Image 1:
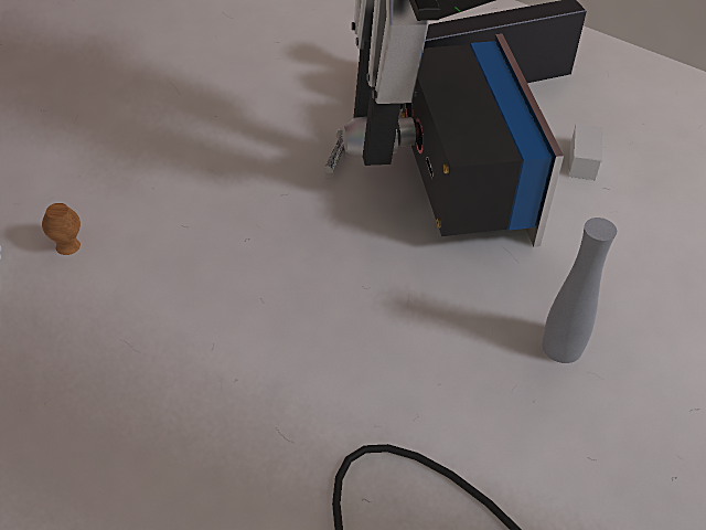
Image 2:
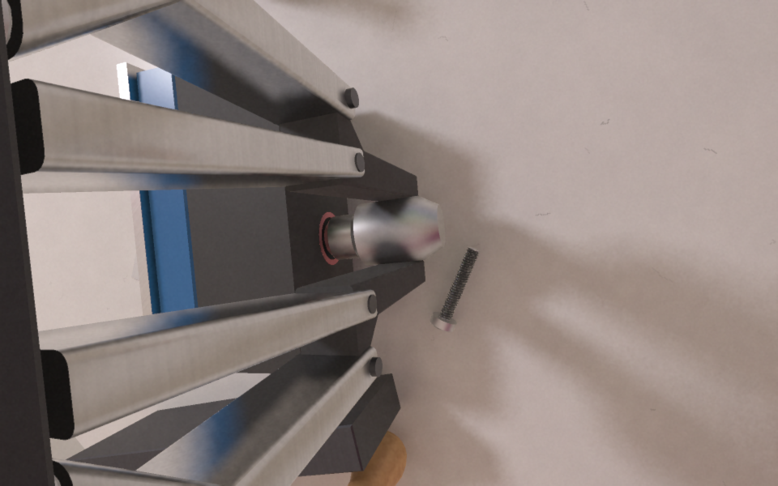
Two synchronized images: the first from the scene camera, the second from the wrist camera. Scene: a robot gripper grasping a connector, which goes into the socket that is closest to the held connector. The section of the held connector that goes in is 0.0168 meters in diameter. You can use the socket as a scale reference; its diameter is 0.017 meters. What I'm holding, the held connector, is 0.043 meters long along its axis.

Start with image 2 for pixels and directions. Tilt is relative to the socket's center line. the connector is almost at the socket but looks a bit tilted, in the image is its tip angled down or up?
its tip is angled down.
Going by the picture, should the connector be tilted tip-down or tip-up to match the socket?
tip-up
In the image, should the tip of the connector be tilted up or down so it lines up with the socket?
up
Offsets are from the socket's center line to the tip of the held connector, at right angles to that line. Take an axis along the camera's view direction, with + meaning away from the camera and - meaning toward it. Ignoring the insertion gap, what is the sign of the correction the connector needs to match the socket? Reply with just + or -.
+
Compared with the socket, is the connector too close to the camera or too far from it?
Too close
